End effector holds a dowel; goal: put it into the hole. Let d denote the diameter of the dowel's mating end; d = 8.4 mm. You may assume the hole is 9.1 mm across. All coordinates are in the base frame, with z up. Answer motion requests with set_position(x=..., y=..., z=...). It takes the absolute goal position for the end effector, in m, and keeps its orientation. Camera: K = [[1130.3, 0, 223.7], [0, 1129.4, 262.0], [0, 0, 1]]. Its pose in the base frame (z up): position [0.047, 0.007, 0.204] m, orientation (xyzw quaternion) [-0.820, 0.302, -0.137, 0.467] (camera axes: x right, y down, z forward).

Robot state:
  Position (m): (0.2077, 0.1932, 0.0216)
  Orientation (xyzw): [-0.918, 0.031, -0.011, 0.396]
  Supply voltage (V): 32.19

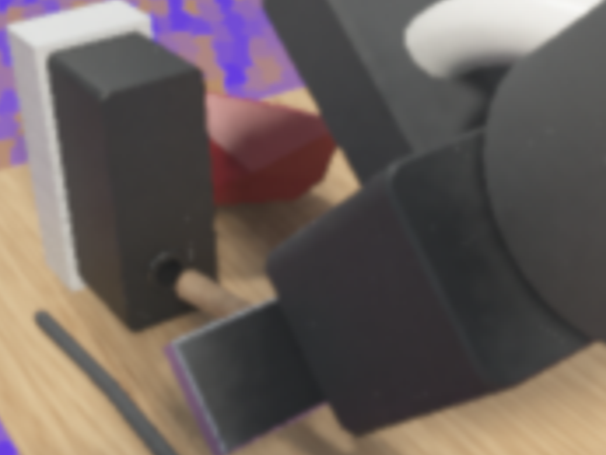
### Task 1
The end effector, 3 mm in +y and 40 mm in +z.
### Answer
set_position(x=0.2077, y=0.1962, z=0.0616)
